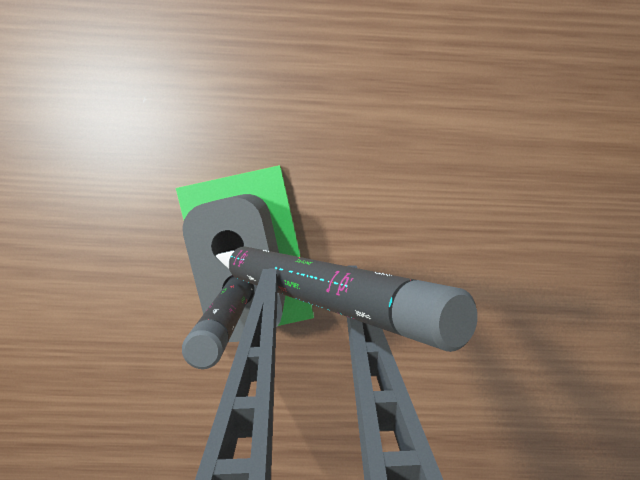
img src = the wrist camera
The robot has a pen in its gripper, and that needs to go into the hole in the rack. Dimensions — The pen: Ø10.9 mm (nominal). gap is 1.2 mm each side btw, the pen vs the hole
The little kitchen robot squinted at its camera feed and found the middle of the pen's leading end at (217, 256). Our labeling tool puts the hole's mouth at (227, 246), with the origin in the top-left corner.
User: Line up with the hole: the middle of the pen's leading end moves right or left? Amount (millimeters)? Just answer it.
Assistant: 0.6 mm right
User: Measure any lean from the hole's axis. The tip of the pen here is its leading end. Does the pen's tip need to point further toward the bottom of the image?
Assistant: No
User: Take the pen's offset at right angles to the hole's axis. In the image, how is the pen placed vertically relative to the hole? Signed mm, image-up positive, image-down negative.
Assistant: -0.9 mm
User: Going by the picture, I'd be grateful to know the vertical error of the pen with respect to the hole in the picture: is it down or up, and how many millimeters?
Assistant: Down, 0.9 mm
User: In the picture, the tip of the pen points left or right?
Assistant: left
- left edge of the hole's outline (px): (211, 246)
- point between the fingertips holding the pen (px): (310, 275)
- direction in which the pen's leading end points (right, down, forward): [-0.51, -0.08, 0.86]
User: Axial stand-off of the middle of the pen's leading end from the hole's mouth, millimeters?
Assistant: Can't tell exactly from nearly end-on: about 18 to 40 mm. A look from the side would help.
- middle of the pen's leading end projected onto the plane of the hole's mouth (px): (226, 248)
